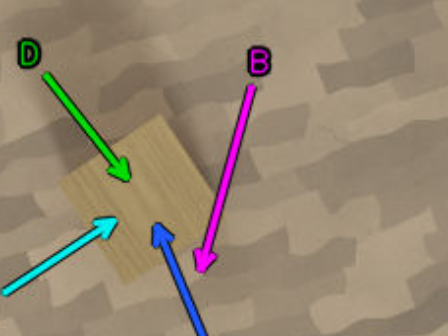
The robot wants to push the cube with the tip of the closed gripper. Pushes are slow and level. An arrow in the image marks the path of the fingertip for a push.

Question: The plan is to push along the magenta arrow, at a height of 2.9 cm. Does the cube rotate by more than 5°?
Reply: Yes
